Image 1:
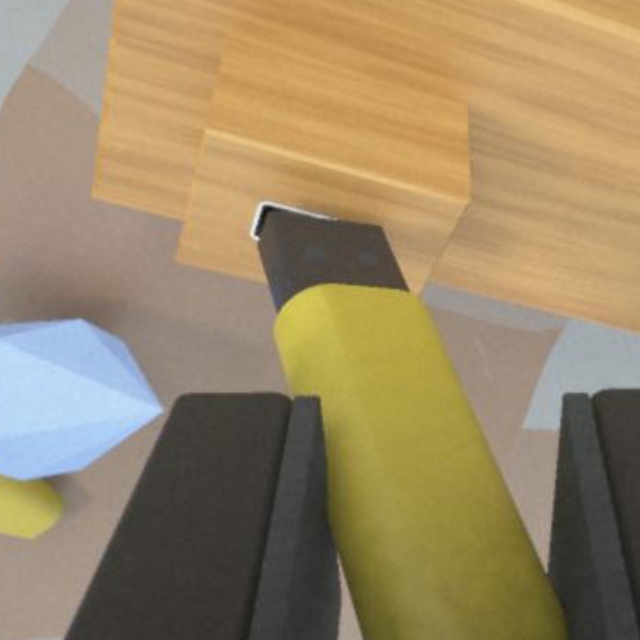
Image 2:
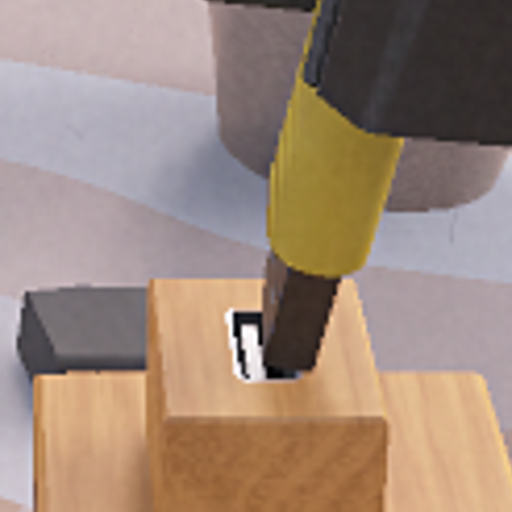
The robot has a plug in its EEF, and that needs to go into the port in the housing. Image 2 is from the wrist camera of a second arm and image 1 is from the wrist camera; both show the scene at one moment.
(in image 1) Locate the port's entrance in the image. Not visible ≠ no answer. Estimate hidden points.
(317, 235)
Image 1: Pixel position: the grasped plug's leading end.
(319, 234)
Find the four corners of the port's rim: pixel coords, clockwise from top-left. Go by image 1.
(263, 202), (383, 233), (368, 265), (252, 236)
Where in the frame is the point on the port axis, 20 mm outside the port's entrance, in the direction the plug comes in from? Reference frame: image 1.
(300, 394)
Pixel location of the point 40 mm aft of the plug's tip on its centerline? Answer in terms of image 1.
(451, 591)
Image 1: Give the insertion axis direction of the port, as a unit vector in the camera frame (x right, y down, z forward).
[-0.01, -0.77, 0.64]
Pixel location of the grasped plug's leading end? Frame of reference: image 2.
(287, 323)
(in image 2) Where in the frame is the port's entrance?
(263, 344)
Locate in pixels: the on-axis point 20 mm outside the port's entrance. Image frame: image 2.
(270, 135)
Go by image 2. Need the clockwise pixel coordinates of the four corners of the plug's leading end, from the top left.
(263, 272), (313, 280), (313, 375), (260, 366)
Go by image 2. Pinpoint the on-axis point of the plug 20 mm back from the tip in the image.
(337, 151)
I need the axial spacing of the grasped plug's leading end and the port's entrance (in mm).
2.0 mm
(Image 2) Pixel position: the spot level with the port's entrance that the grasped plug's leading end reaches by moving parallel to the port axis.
(286, 343)
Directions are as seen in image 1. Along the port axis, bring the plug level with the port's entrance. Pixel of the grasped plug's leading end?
(321, 220)
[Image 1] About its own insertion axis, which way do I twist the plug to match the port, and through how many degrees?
Counterclockwise, through 4 degrees.
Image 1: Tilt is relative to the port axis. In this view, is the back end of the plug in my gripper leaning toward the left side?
No
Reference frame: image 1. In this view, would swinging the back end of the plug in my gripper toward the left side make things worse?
No
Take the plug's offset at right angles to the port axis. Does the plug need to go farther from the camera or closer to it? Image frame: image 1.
Farther from the camera, by 2.1 mm.
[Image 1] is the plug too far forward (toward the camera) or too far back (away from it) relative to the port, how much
too far forward, 2.1 mm
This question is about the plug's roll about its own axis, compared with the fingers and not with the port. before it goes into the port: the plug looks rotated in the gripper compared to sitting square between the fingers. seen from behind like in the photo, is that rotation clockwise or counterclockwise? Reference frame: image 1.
clockwise
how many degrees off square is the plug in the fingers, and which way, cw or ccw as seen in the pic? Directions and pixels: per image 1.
25° cw
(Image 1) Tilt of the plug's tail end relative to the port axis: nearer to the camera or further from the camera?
Nearer
